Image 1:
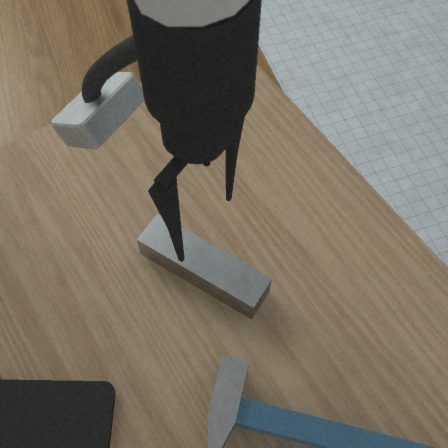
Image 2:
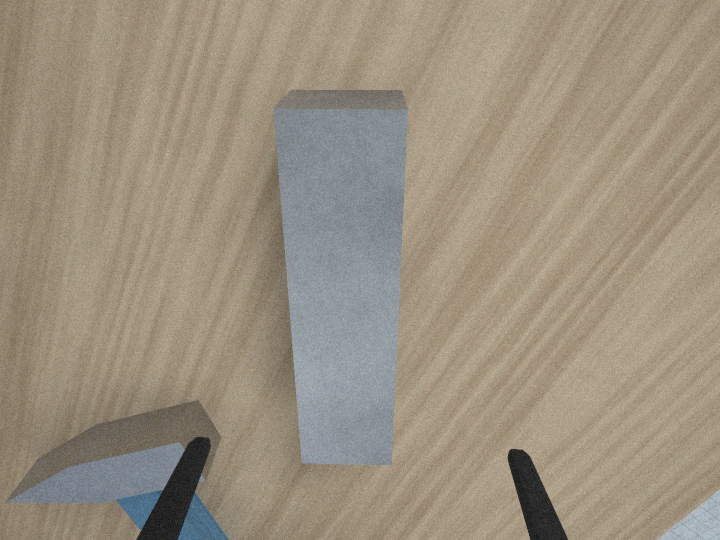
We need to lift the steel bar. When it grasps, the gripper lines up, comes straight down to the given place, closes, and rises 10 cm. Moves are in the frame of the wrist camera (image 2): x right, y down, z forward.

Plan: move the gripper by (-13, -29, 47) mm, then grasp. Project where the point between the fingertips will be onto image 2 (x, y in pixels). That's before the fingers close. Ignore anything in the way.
(319, 304)

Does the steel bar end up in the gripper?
Yes

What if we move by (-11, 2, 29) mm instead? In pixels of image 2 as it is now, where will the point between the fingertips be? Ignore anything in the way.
(319, 417)

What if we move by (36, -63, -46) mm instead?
(630, 93)
